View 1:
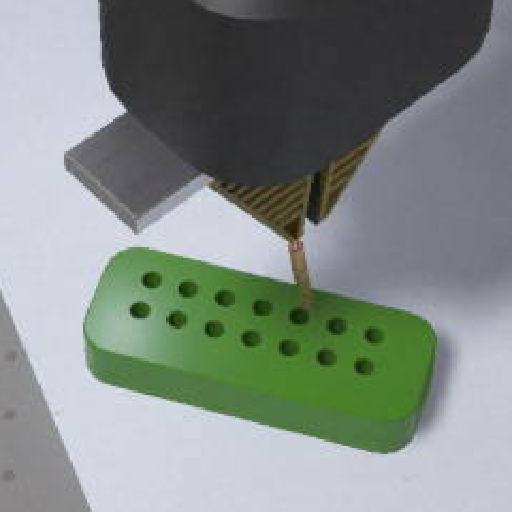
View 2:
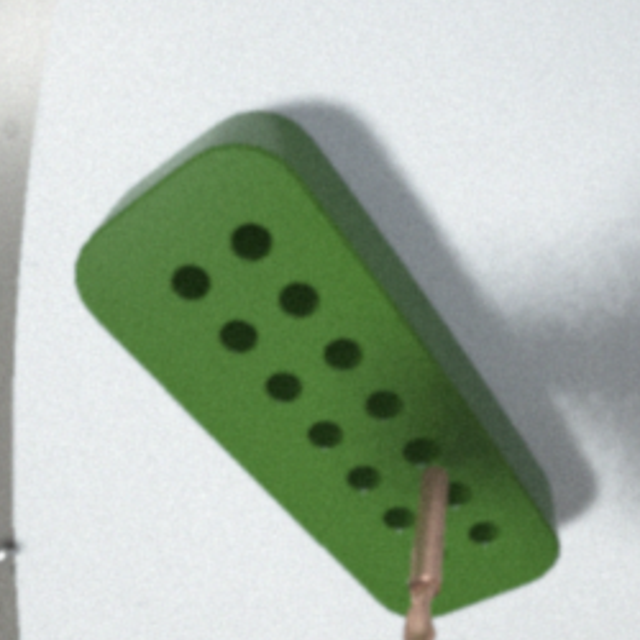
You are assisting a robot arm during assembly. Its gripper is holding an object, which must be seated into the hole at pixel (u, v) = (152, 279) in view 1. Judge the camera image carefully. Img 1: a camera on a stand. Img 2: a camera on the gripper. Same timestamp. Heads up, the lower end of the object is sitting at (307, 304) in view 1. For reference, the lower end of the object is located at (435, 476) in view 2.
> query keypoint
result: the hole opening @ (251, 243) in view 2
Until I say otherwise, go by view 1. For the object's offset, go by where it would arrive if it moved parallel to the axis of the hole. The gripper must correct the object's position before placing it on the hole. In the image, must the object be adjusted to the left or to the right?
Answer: To the left
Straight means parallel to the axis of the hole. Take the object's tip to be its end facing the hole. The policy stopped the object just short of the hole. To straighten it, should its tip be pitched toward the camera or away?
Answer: Its tip should be pitched away from the camera.
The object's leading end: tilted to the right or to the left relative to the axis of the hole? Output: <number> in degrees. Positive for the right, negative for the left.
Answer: 9
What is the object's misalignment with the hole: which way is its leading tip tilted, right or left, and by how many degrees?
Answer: Right, 9 degrees
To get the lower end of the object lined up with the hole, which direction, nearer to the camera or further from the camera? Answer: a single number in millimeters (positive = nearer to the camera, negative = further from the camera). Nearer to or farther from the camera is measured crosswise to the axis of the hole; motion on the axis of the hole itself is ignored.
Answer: -9.7
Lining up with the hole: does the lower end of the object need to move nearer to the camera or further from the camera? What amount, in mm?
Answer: 9.7 mm further
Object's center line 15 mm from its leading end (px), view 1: (299, 266)
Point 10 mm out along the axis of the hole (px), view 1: (151, 256)
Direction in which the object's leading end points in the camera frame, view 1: [0.16, 0.63, 0.76]
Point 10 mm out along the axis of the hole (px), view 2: (236, 282)
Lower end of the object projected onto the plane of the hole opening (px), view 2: (434, 456)
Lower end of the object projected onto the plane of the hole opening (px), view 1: (307, 313)
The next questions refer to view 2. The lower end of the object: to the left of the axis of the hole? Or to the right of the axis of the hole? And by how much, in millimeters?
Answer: 26.0 mm right
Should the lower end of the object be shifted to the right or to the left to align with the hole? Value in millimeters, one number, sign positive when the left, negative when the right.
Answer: 26.0
